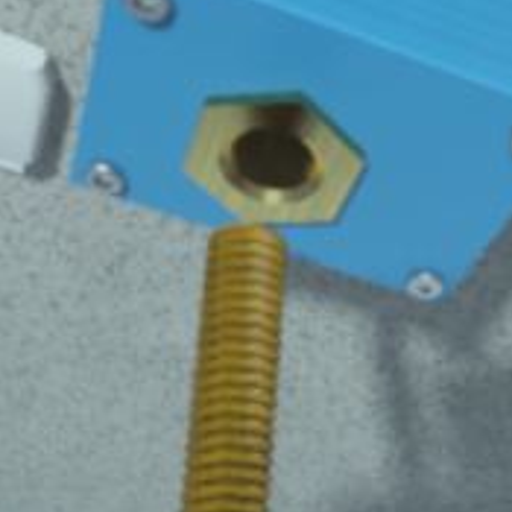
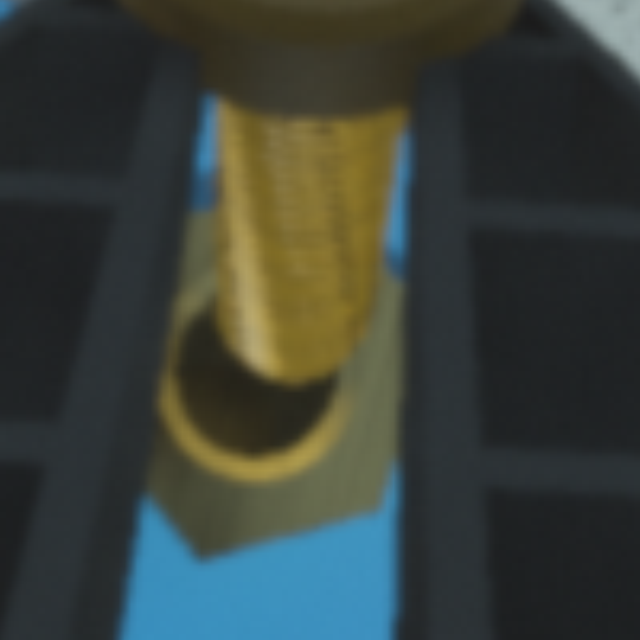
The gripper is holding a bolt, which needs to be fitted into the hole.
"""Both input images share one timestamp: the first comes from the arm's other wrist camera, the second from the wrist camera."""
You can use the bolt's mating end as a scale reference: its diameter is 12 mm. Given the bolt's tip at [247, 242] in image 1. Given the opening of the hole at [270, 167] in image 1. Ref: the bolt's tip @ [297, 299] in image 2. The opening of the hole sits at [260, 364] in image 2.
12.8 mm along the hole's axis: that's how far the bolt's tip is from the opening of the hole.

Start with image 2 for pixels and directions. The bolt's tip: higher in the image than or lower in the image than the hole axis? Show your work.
Tip at [297, 299], hole at [260, 364]
Gap along the axis ≈ 12.8 mm
Pushed straight in, it lands at [277, 328]
Its miss has a component of 36.9 px toward the top of the picture
Scale that way ≈ 13.65 px/mm
Offset = 36.9 / 13.65 = 2.7 mm
Answer: Higher
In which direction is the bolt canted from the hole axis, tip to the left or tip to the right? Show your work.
Tip at [297, 299]
50 mm back along its center line: [315, 31]
If it were straight, that would be at [406, 141]
The difference has a component of 93.4 px to the left
At about 17.39 px/mm, that's 93.4 / 17.39 = 5.4 mm
Its back end leans asin(5.4 / 50) = 6° that way, so its tip points to the right
Answer: Right
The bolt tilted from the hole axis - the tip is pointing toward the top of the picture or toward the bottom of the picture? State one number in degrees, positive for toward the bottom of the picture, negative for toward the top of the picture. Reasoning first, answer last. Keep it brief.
Tip at [297, 299]
50 mm back along its center line: [315, 31]
If it were straight, that would be at [406, 141]
The difference has a component of 108.6 px toward the top of the picture
At about 17.85 px/mm, that's 108.6 / 17.85 = 6.1 mm
Its back end leans asin(6.1 / 50) = 7° that way, so its tip points toward the bottom of the picture
Answer: 7
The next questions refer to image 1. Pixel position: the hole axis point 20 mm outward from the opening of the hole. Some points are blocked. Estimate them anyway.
[247, 271]
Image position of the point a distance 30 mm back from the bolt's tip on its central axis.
[231, 434]
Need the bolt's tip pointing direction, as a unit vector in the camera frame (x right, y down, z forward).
[0.05, -0.90, 0.44]
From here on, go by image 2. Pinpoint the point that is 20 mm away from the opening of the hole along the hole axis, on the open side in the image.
[290, 321]
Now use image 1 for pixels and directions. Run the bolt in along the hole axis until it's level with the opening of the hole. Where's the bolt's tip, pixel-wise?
[262, 178]
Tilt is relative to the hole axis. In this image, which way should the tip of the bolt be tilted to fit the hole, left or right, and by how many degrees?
Right, 7 degrees
